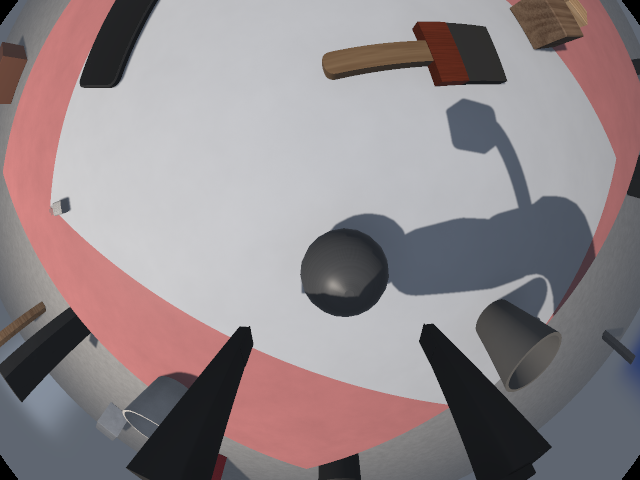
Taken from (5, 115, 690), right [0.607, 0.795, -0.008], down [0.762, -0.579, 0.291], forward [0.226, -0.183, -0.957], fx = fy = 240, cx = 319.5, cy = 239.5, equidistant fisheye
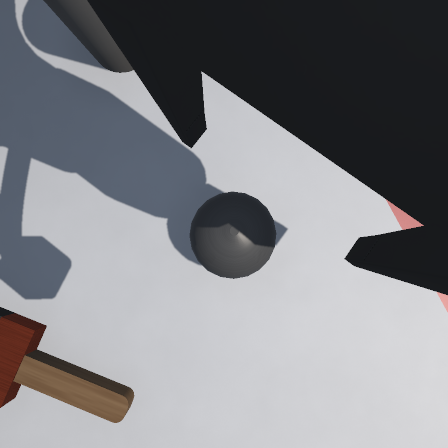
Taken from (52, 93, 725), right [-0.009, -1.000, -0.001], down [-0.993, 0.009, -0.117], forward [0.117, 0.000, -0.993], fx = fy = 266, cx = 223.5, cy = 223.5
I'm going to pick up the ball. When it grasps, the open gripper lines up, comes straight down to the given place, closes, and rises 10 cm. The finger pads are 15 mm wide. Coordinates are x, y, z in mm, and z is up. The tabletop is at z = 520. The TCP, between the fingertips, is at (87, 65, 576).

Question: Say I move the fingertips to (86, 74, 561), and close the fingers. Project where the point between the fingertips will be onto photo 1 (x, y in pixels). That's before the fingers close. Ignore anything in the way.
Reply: (347, 315)

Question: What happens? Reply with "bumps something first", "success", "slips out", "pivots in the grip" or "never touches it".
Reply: slips out

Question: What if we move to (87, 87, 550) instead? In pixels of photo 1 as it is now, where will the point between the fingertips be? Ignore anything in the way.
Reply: (362, 297)

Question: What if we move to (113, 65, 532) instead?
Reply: (353, 321)
